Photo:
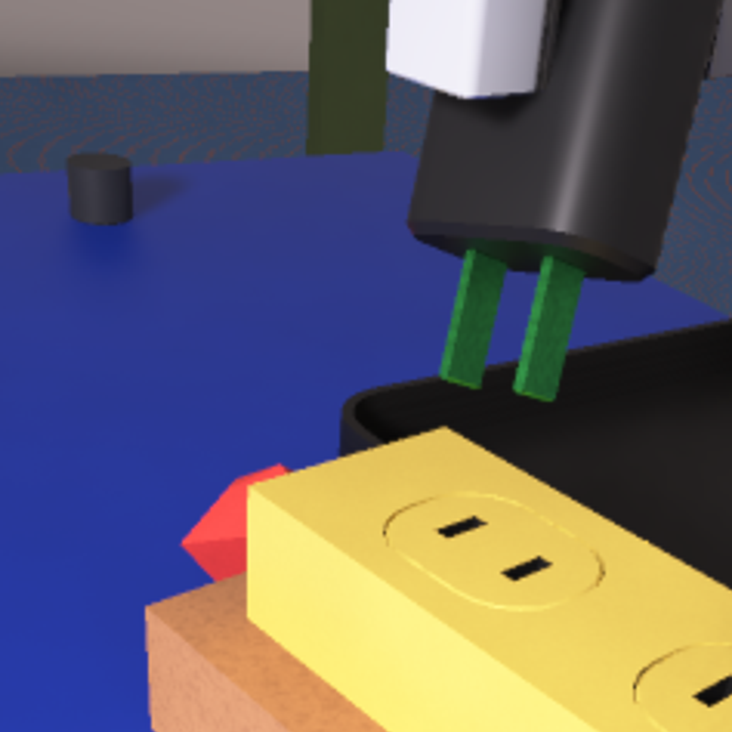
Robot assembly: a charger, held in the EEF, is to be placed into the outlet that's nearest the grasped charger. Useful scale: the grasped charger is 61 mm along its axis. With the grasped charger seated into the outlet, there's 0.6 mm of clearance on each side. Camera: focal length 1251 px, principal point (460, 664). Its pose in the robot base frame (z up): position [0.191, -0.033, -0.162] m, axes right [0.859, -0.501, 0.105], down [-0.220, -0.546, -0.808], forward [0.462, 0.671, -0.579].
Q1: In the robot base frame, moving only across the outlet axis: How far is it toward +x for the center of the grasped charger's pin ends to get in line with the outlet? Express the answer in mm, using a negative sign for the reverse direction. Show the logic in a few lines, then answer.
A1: Move to the right ≈ 2.4 mm, along [0.82, -0.57, 0.00]
Move away from the viewer ≈ -2.1 mm, along [0.57, 0.82, 0.00]
x: 2.4 × 0.82 + -2.1 × 0.57 = 0.8 mm
So: 0.8
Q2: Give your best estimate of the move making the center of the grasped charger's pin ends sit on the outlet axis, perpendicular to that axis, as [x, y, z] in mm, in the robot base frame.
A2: [0.8, -3.1, 0.0]
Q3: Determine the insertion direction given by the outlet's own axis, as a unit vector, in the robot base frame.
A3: [0.00, 0.00, -1.00]
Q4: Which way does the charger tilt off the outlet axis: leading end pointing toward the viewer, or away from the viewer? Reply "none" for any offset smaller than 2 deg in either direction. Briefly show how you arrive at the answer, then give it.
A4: If it were straight, the charger would be seen about 67° from end-on
It's seen about 93° from end-on
Its top leans 93 - 67 = 26° away from the viewer, so its leading end points toward the viewer
So: Toward
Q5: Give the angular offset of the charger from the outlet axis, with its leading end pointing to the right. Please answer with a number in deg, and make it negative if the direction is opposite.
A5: -5
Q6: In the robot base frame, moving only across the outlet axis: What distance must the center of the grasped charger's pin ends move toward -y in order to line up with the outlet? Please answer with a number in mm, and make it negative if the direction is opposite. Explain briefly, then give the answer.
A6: Move to the right ≈ 2.4 mm, along [0.82, -0.57, 0.00]
Move away from the viewer ≈ -2.1 mm, along [0.57, 0.82, 0.00]
y: 2.4 × -0.57 + -2.1 × 0.82 = -3.1 mm
So: 3.1
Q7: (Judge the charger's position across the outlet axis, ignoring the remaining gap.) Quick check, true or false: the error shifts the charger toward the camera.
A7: False
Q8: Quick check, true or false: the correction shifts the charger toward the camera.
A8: True
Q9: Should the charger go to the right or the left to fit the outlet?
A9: It should go to the right.
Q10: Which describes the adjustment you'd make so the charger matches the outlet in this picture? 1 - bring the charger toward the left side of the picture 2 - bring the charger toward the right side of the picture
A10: 2
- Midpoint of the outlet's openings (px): (493, 547)
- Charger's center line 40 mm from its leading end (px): (571, 57)
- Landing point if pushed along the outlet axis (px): (476, 537)
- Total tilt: 27 deg
